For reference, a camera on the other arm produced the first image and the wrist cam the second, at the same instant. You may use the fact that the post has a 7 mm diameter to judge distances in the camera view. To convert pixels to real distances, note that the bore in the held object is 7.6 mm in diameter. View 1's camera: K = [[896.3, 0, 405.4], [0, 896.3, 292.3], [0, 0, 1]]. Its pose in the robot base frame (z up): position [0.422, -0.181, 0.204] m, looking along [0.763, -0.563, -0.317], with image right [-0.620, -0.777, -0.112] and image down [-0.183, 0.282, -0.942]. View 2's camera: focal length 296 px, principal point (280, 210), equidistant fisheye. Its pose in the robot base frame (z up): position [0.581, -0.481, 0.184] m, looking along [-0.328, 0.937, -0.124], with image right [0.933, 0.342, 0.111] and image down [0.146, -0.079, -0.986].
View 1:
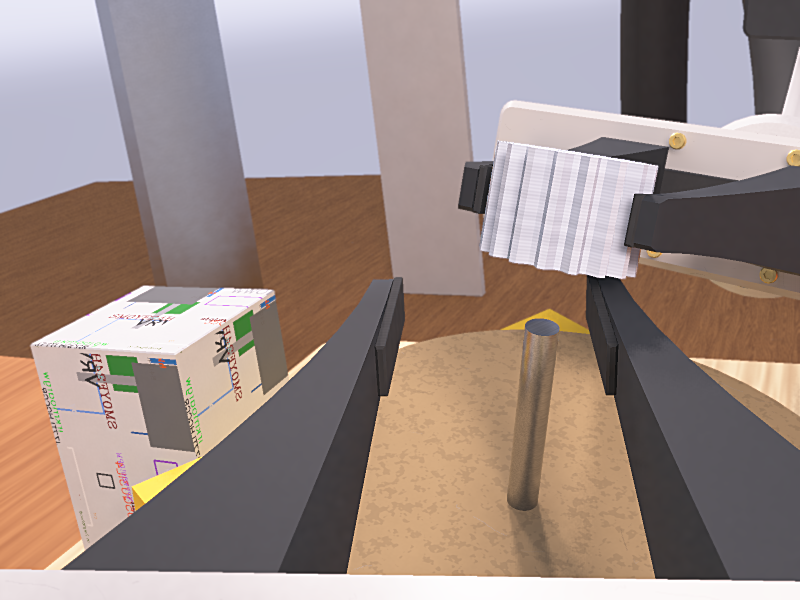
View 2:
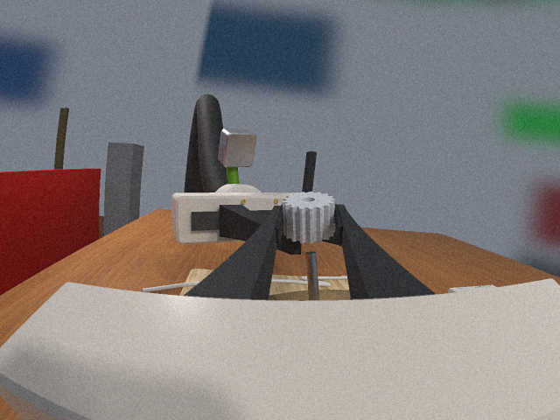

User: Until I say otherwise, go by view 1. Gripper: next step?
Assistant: Tilt the held object's tail end 4° left and 18° closer to the camera, pivoting on its leading end. Shift the held object 1.3 mm left and 3.2 mm closer to the camera. Then push it straight on.
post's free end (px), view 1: (542, 327)
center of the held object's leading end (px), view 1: (556, 260)
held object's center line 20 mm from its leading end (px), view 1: (575, 159)
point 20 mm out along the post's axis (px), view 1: (552, 237)
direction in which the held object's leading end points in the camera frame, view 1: [-0.15, 0.97, 0.20]
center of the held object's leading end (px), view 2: (309, 232)
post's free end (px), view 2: (310, 252)
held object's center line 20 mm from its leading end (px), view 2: (308, 201)
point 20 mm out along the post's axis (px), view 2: (307, 221)
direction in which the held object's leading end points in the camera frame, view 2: [0.05, 0.93, 0.36]
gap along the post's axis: 13.7 mm
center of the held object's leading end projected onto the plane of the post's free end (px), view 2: (311, 253)
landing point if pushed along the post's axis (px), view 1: (549, 319)

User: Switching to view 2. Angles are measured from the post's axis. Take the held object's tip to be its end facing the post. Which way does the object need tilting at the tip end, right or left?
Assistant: Right
